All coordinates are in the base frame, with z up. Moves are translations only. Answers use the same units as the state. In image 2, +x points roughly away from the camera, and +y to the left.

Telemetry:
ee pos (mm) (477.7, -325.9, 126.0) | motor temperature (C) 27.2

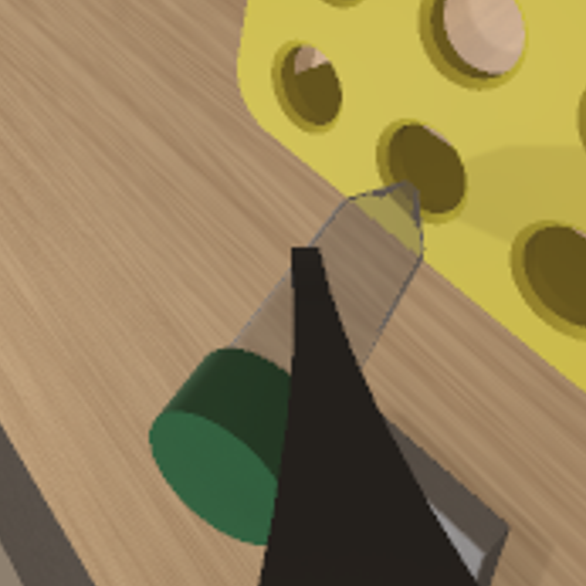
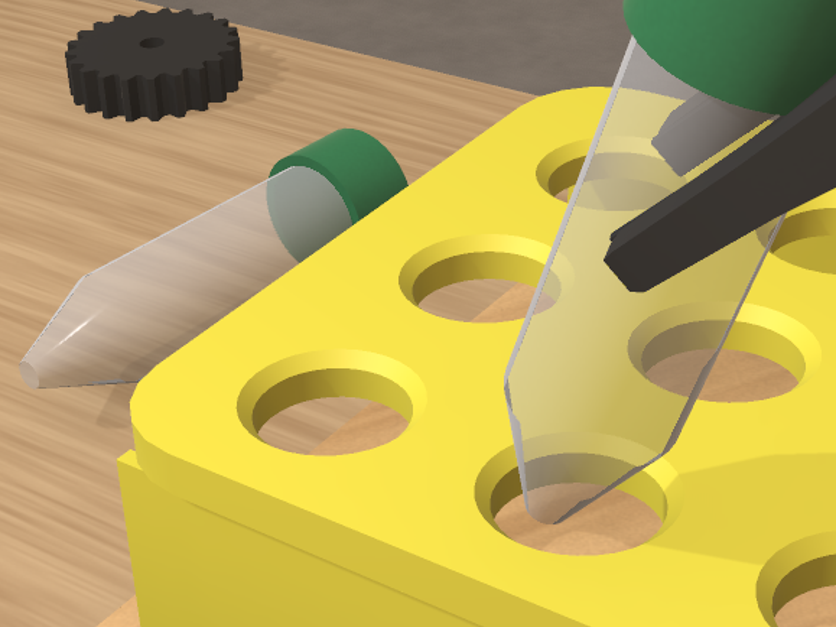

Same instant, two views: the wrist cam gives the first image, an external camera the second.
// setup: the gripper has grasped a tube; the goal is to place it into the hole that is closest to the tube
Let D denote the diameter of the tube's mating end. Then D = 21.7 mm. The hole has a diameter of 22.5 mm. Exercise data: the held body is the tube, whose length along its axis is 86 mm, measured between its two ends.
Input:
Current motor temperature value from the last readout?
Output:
27.2 C
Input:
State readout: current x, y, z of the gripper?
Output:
(477.7, -325.9, 126.0)
